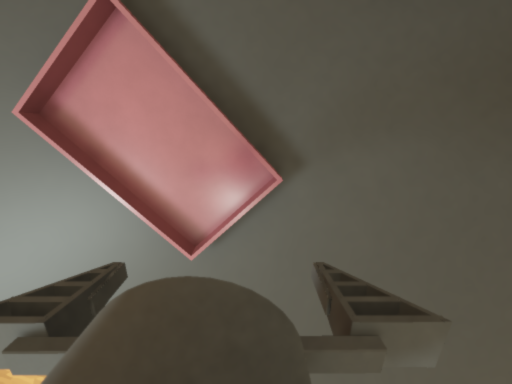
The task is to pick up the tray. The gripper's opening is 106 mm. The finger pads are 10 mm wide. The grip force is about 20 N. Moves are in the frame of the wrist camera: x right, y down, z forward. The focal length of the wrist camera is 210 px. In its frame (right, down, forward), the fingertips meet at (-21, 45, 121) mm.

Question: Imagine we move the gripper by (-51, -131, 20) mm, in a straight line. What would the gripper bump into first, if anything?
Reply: Nothing
